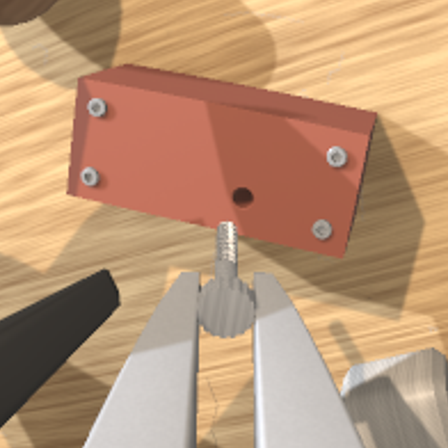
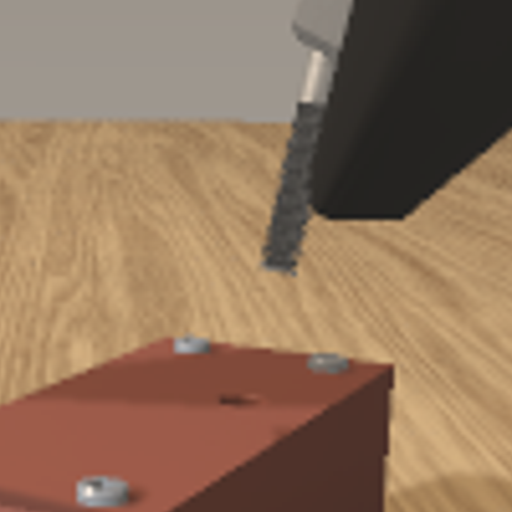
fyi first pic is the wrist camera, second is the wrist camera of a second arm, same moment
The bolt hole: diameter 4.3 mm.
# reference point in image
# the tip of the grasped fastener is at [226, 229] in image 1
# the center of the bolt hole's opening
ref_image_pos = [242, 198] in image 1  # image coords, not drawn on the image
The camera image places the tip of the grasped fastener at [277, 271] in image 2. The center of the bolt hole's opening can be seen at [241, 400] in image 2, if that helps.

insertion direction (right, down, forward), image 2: [0.00, 0.97, 0.25]
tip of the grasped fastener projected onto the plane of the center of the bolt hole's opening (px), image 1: [241, 211]

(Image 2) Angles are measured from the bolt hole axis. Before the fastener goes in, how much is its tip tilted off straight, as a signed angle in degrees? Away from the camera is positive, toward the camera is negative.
-11.7°
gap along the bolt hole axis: 13 mm
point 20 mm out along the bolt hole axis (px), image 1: [218, 227]

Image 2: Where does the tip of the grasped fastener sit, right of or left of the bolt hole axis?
right

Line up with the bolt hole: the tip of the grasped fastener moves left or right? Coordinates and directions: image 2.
left
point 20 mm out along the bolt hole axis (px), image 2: [252, 192]
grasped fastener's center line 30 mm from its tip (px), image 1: [225, 312]
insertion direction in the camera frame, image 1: [0.24, -0.31, 0.92]
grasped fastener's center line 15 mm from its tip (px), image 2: [315, 113]

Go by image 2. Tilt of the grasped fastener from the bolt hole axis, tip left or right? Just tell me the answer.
left
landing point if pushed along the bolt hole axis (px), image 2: [269, 403]

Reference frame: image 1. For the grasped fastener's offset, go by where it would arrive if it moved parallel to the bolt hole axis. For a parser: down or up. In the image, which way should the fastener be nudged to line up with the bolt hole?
up

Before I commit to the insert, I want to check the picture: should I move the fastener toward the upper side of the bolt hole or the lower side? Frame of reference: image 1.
Move it toward the upper side in the picture.

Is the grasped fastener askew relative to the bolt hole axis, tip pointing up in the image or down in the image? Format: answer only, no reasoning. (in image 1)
up

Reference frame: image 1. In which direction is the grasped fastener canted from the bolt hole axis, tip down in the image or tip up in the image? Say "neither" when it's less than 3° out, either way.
up
